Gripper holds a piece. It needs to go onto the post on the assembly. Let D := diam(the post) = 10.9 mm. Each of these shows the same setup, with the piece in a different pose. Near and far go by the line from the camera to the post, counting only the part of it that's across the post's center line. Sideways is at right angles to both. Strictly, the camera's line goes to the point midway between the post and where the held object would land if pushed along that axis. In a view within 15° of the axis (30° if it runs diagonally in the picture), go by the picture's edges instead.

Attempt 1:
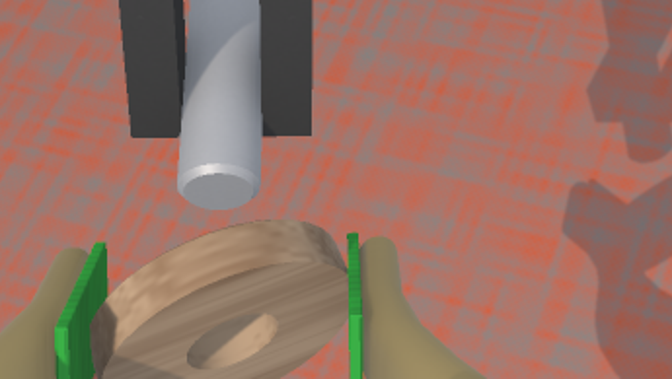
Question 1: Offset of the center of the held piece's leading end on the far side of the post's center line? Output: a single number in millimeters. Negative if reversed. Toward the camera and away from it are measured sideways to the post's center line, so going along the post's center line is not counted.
3.0

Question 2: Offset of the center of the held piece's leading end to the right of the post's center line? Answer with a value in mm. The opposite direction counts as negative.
0.3
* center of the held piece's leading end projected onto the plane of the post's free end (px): [220, 204]
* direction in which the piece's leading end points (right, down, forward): [-0.43, -0.69, 0.59]

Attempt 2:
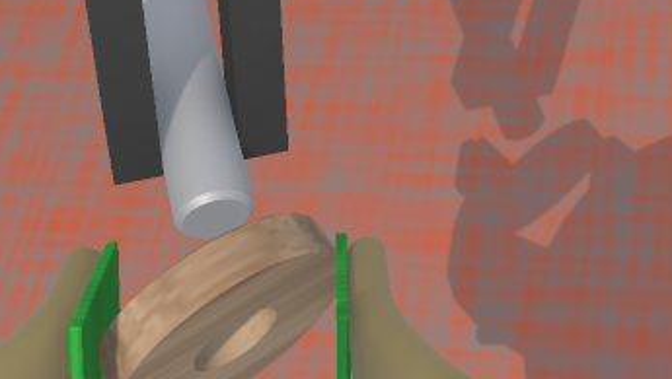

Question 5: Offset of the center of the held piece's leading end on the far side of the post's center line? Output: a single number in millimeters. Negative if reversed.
-3.2

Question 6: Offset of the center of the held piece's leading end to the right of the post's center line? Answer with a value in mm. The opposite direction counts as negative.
-3.0
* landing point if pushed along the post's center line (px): [190, 212]
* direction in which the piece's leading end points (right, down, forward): [-0.59, -0.67, 0.44]

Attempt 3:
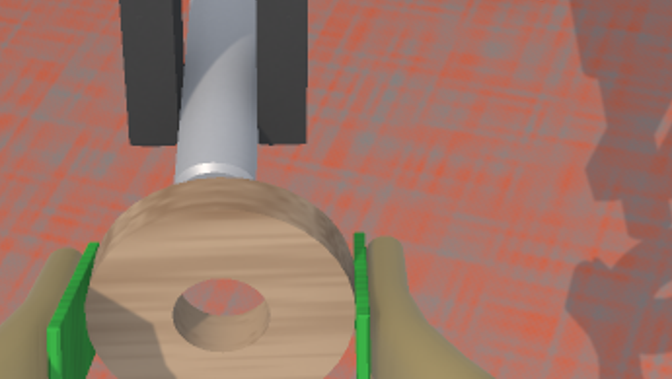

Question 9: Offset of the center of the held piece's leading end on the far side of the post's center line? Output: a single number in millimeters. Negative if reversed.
-0.4

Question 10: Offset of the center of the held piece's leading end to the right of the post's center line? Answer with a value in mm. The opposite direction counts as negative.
2.0
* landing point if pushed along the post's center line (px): [230, 191]
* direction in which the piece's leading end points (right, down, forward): [-0.08, -0.45, 0.89]

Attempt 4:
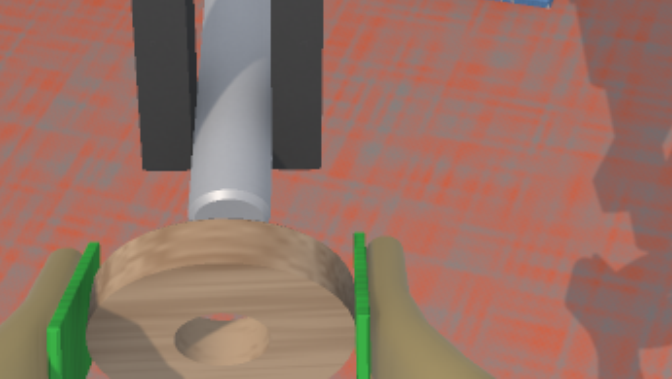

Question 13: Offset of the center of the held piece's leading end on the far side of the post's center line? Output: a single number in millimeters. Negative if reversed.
0.0

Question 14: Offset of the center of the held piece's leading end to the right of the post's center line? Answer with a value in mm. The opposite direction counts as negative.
0.0
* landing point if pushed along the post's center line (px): [229, 219]
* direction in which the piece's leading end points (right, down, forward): [-0.08, -0.67, 0.74]

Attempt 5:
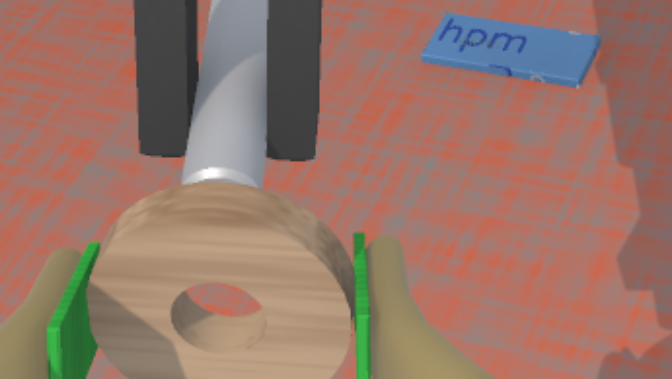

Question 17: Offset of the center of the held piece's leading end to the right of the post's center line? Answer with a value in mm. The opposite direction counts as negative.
2.5
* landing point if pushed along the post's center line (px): [238, 201]
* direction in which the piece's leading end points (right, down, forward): [0.04, -0.48, 0.88]

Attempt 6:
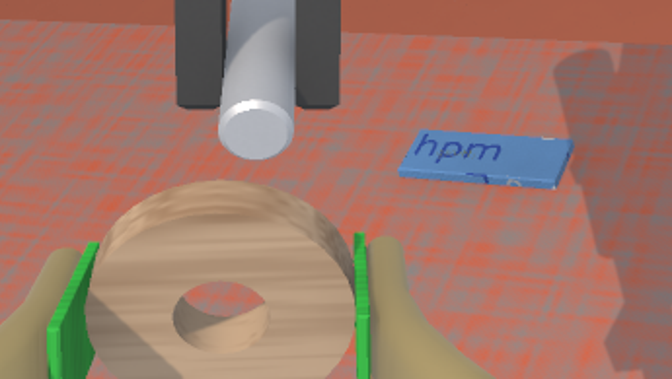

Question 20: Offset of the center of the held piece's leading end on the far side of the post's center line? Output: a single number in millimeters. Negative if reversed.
1.1

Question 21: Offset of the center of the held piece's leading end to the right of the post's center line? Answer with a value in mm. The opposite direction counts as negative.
-2.6
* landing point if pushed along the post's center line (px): [237, 139]
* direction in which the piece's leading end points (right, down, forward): [-0.08, -0.47, 0.88]

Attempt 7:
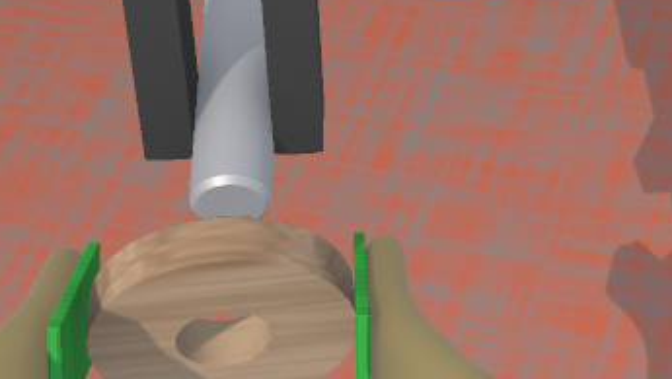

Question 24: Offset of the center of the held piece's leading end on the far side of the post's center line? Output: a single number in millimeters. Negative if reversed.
1.8

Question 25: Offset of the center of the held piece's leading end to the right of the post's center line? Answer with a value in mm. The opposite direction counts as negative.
-0.3
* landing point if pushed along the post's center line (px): [227, 213]
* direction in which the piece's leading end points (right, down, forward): [-0.15, -0.66, 0.73]

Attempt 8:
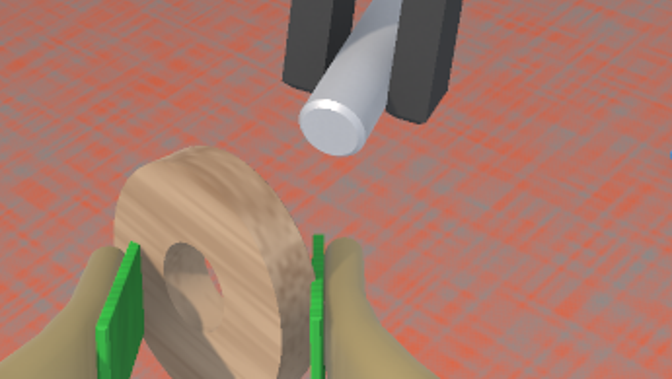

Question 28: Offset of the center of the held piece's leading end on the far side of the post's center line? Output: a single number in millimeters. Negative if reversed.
-7.8
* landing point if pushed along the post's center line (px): [340, 95]
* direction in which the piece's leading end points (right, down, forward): [0.65, -0.21, 0.73]
